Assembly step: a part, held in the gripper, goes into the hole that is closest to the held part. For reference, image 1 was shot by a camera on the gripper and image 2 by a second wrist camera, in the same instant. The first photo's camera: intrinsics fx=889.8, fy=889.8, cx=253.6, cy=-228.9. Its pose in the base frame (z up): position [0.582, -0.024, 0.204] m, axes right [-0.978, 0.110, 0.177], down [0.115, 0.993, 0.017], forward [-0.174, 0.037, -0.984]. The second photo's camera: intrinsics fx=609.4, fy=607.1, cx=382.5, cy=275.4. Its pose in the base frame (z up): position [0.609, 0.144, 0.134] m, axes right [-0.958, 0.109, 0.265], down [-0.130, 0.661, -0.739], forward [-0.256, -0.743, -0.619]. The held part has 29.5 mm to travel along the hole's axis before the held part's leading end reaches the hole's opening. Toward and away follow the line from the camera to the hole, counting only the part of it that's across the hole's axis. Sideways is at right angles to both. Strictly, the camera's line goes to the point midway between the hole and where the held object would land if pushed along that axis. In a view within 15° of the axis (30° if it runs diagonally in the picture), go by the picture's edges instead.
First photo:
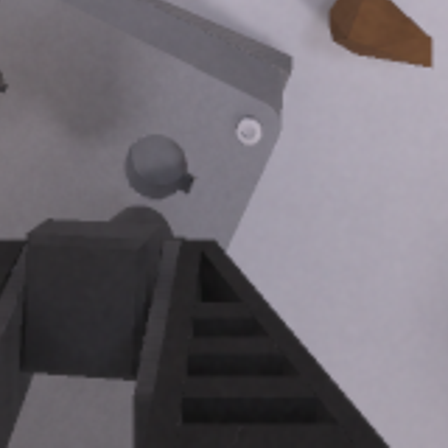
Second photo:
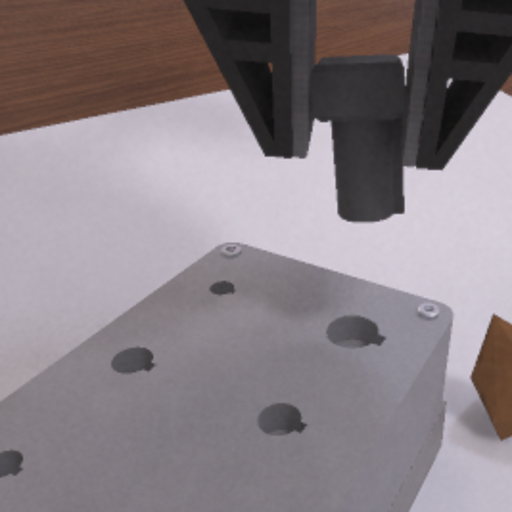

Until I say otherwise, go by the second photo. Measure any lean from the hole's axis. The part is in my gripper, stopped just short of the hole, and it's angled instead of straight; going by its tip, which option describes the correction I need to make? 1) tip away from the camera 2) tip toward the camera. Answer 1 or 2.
1

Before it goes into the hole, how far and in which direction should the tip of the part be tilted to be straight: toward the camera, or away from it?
9° away from the camera
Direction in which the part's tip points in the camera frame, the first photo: [0.13, 0.24, 0.96]
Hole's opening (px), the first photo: (155, 167)
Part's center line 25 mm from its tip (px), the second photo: (359, 76)

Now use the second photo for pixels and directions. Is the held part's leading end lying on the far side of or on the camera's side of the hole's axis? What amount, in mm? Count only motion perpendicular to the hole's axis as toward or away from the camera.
Camera's side, 1.1 mm

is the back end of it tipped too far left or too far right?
left

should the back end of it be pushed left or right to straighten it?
right

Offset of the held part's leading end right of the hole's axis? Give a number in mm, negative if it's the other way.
2.3

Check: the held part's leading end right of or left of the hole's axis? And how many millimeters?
Right, 2.3 mm

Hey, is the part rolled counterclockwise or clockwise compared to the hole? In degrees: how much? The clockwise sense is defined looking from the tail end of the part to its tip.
Counterclockwise, 25 degrees
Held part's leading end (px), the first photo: (139, 244)
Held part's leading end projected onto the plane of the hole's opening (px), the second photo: (362, 334)
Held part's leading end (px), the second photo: (366, 213)
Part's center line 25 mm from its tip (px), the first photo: (87, 299)
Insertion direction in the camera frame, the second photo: [-0.04, 0.83, 0.55]
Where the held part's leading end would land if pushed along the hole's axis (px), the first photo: (168, 173)
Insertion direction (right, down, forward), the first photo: [0.05, 0.09, 0.99]
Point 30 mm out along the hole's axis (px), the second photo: (354, 208)
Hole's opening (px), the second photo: (352, 330)
